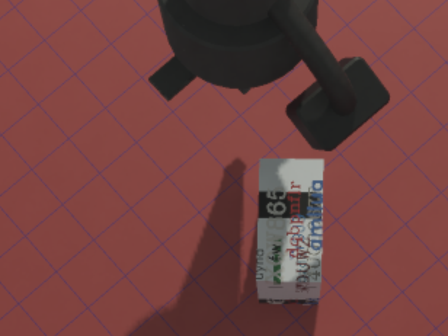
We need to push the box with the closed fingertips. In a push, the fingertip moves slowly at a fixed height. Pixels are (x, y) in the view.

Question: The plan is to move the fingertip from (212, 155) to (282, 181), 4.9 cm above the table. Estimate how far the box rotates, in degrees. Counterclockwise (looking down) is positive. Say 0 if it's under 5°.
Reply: -17

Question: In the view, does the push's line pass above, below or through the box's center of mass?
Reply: Above it

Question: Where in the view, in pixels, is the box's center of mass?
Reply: (290, 234)
